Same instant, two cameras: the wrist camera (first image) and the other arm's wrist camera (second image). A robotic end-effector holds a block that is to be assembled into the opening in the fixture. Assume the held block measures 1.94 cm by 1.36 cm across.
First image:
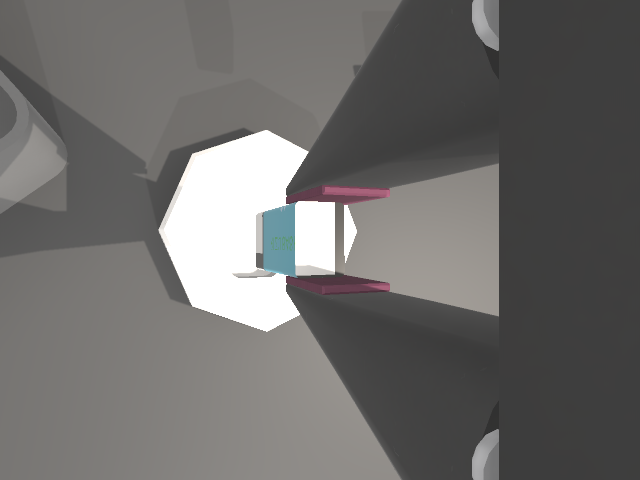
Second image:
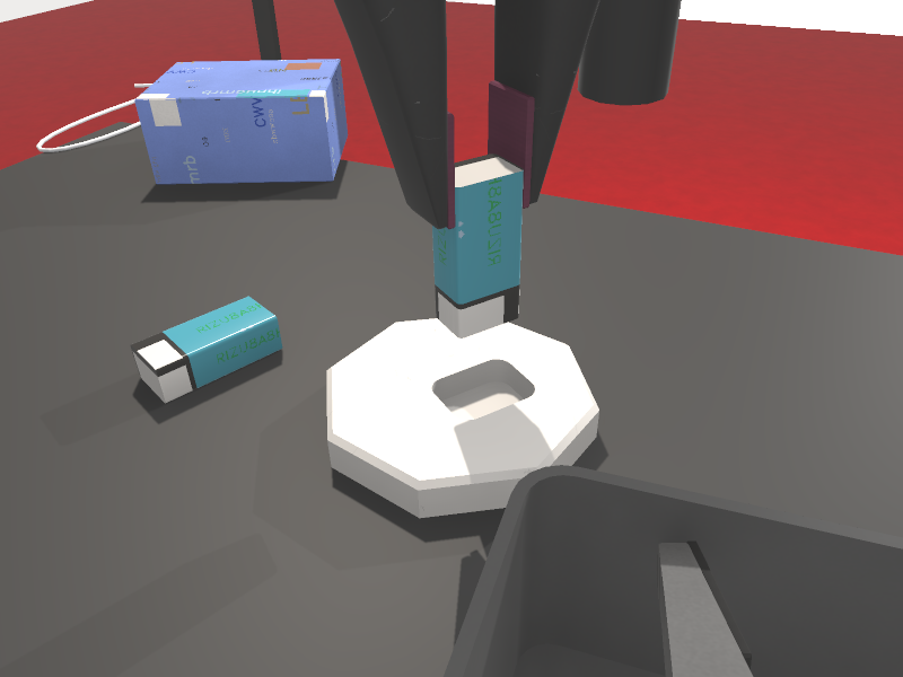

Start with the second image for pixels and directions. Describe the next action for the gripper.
It's lined up and straight, so push it straight in.
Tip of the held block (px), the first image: [274, 241]
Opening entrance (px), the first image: [255, 244]
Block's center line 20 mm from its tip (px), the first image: [293, 240]
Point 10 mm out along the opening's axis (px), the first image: [261, 244]
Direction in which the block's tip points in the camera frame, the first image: [-0.38, 0.01, 0.93]
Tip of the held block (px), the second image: [477, 316]
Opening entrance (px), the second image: [483, 388]
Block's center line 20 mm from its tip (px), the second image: [476, 251]
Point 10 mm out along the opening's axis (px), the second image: [483, 360]
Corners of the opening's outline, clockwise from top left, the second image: [425, 384], [501, 355], [542, 391], [462, 424]
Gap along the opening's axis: 24.7 mm
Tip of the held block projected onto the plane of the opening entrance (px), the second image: [477, 387]
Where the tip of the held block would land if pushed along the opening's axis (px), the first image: [258, 241]

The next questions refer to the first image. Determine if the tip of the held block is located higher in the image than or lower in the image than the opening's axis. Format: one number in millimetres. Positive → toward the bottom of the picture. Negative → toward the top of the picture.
-1.3

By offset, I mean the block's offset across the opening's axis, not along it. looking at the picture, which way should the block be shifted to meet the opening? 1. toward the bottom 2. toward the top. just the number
1

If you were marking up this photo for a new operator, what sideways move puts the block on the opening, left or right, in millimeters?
Left, 1.3 mm

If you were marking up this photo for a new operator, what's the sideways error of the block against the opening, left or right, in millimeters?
Right, 1.3 mm
